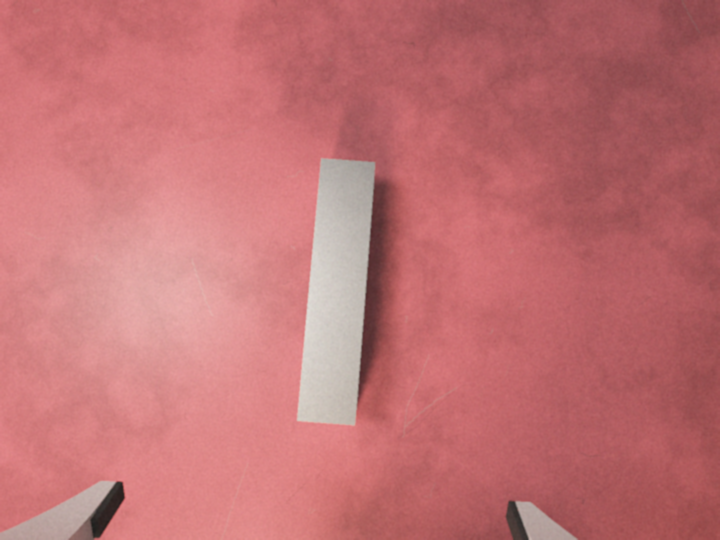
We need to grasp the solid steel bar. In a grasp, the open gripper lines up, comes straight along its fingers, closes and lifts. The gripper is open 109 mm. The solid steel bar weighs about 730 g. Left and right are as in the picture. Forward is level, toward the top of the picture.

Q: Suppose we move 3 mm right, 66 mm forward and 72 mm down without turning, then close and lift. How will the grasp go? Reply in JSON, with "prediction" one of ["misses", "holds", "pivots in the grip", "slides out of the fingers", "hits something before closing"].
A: {"prediction": "misses"}

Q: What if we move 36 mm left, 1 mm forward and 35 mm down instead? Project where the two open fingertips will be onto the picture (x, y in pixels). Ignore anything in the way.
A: (71, 453) and (375, 468)

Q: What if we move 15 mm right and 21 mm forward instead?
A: (181, 412) and (555, 431)
